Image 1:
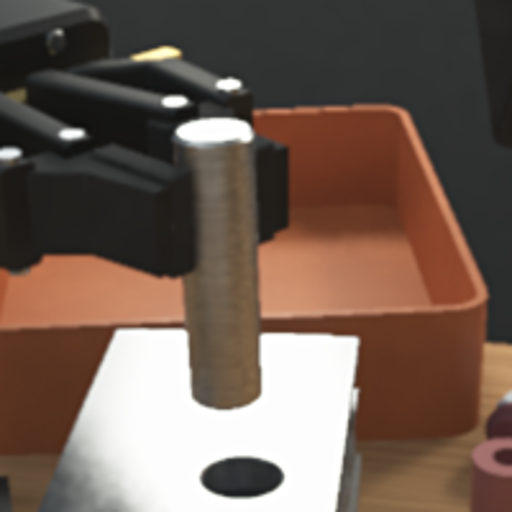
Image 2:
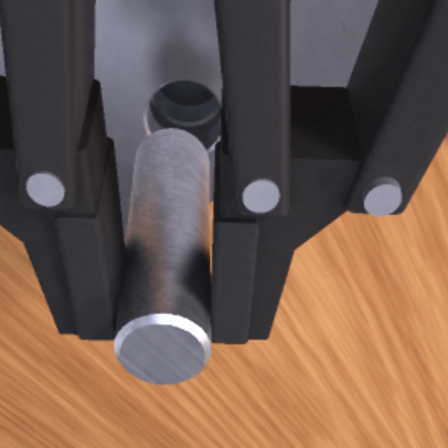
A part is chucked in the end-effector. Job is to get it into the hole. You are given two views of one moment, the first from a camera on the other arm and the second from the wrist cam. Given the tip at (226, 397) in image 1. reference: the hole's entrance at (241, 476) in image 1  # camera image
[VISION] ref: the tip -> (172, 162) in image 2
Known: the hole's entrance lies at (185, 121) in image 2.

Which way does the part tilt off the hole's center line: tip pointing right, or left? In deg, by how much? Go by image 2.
1° left
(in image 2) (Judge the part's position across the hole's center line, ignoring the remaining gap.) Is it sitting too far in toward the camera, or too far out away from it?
Too far in toward the camera
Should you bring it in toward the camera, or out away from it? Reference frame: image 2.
Out away from it
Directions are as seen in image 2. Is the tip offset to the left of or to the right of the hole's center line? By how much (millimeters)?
2.0 mm left
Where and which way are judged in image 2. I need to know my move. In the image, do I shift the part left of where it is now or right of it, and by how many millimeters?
Right of it, 2.0 mm
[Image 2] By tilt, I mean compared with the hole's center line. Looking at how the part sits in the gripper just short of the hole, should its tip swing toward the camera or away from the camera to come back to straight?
Its tip should swing 3° toward the camera.
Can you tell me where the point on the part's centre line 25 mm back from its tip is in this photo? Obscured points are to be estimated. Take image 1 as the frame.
(220, 280)
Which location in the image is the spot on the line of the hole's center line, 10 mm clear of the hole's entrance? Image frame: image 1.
(240, 434)
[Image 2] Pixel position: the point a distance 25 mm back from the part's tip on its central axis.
(168, 237)
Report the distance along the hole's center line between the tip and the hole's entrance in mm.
18.5 mm
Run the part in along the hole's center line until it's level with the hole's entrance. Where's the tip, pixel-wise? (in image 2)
(176, 112)
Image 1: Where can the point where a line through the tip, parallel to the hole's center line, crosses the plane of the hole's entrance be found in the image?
(229, 476)
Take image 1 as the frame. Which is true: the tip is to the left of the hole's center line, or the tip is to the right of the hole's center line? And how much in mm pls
2.6 mm left
